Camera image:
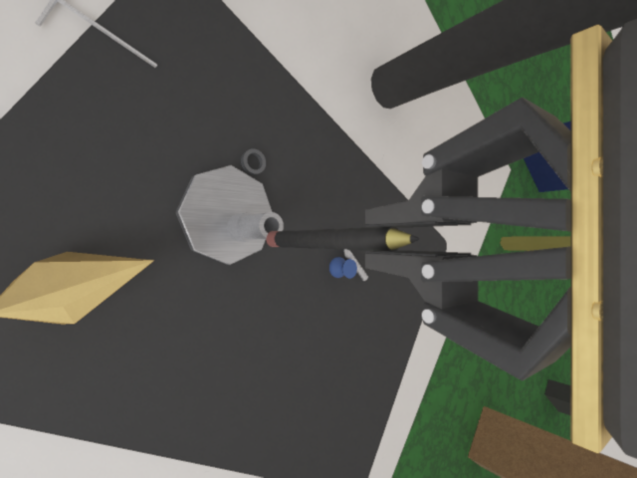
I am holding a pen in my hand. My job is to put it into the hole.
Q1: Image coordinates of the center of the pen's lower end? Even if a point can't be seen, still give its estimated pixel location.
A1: (272, 238)
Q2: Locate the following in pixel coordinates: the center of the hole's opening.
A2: (271, 225)
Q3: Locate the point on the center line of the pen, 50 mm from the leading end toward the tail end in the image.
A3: (316, 238)
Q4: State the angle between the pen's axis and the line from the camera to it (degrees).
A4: 29°
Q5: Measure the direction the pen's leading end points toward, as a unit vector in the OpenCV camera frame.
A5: [-0.60, 0.00, 0.80]
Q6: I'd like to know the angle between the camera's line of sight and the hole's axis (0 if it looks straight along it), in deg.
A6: 29°
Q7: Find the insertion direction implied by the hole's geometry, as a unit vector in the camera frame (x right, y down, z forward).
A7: [-0.60, 0.00, 0.80]
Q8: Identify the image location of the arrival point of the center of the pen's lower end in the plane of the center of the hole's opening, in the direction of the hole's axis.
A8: (265, 238)
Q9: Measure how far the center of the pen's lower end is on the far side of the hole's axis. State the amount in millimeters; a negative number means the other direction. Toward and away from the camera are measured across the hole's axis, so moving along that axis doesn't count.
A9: -5.2
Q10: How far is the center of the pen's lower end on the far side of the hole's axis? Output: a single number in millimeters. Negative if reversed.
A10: -5.2
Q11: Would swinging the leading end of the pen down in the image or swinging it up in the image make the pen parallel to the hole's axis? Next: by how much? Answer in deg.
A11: 0°
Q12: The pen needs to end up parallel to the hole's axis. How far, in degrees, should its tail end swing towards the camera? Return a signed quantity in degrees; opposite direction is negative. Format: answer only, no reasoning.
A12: 0
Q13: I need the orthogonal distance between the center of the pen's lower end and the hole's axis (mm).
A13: 10.5 mm
